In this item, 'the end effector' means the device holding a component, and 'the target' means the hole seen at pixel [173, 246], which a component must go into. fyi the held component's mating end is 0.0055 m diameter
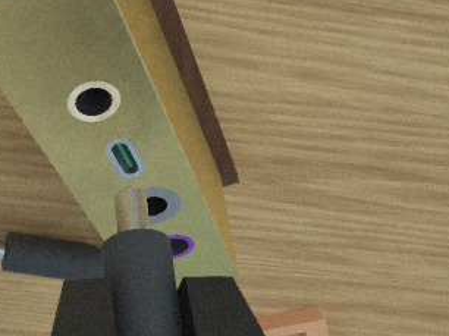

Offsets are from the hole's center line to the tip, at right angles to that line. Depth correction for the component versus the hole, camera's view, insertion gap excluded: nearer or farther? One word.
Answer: farther

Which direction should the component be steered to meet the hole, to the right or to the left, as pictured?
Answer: It should be steered to the right.

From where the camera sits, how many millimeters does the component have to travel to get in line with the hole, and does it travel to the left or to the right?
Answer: 7 mm, to the right

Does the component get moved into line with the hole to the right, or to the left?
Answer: right

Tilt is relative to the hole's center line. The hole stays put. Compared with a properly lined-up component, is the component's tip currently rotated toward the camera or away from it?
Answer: The tip is rotated 6° toward the camera.

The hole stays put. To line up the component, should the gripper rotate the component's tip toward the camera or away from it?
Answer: Rotate the tip 6° away from the camera.
